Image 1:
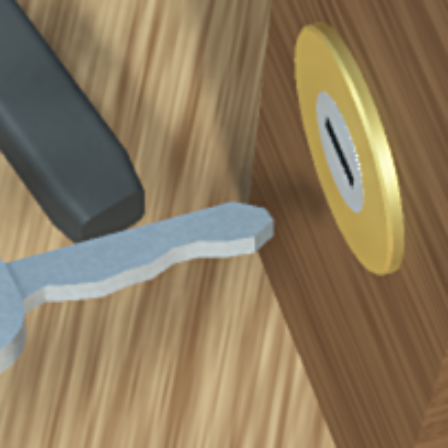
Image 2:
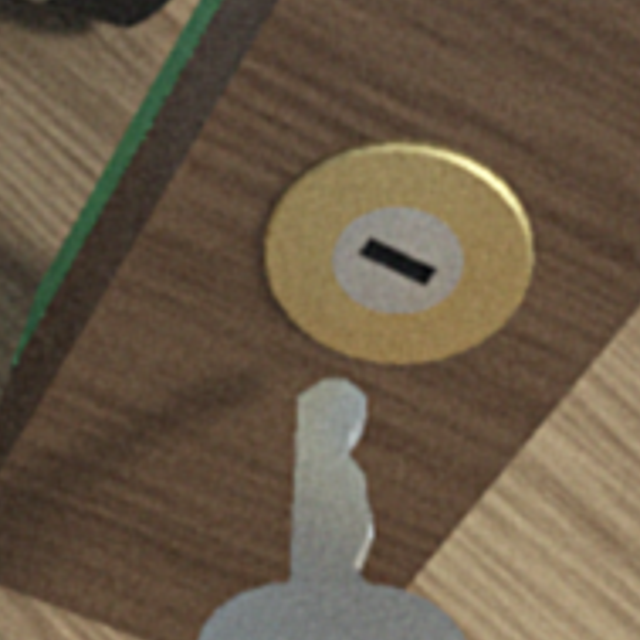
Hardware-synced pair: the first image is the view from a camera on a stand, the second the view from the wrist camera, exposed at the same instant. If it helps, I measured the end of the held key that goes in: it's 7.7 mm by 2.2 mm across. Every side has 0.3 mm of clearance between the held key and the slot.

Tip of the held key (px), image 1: (269, 221)
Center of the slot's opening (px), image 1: (339, 152)
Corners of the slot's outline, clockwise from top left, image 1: (327, 114), (354, 178), (352, 190), (325, 126)
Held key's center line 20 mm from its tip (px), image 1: (102, 267)
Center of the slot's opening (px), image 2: (397, 261)
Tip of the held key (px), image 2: (336, 388)
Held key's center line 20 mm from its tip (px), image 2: (334, 517)
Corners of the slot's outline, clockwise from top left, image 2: (369, 235), (438, 268), (425, 286), (357, 254)
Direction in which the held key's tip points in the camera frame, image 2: [-0.02, -0.46, 0.89]
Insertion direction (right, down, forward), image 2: [0.02, -0.53, 0.84]
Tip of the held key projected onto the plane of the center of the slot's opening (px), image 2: (339, 343)
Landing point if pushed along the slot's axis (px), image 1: (330, 202)
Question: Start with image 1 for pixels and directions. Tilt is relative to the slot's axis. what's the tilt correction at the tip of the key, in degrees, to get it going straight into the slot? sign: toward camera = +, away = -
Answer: +5°
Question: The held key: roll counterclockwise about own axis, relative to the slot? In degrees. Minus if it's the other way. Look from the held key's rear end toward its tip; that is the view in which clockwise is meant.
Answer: 26
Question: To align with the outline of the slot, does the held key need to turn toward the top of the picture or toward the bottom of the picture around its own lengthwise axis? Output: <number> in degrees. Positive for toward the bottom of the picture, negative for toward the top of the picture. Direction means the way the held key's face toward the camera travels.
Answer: 26
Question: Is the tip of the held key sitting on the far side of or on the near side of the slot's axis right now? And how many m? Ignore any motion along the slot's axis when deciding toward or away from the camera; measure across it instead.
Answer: 0.0117 m to the far side
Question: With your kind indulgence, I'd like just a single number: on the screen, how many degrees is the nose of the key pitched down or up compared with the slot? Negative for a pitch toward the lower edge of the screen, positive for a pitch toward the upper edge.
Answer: -2°
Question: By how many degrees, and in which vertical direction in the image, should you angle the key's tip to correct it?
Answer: 2° up
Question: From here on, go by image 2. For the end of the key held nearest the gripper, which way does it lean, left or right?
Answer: right
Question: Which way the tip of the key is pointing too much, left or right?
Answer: It points too much to the left.
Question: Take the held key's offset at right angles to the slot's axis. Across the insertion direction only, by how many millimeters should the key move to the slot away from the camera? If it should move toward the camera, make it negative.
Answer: -11.3 mm
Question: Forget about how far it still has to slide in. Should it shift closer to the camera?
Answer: Yes
